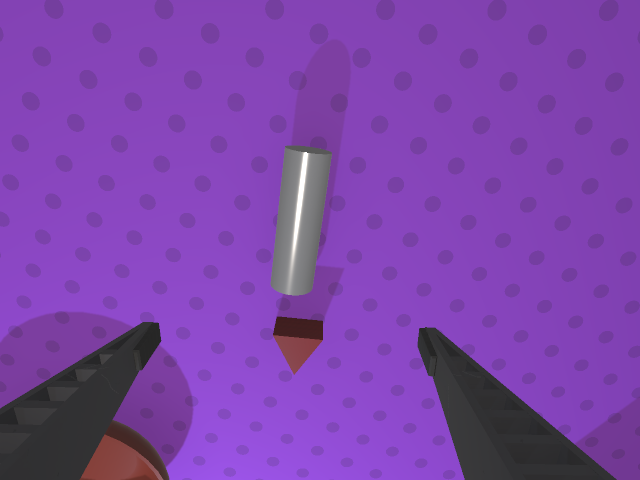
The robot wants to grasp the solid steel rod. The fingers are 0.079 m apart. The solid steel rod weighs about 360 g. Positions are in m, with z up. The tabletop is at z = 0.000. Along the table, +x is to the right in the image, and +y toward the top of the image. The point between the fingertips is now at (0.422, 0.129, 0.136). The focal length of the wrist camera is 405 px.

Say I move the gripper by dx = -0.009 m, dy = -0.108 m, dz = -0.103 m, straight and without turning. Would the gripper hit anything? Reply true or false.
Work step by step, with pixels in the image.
Path of the gripper's tip: (289, 334) to (292, 389)
Height above the table: 0.136 m to 0.032 m
Nothing is in the way.
Answer: false

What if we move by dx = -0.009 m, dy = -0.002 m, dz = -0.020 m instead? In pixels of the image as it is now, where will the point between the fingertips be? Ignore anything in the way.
(267, 308)
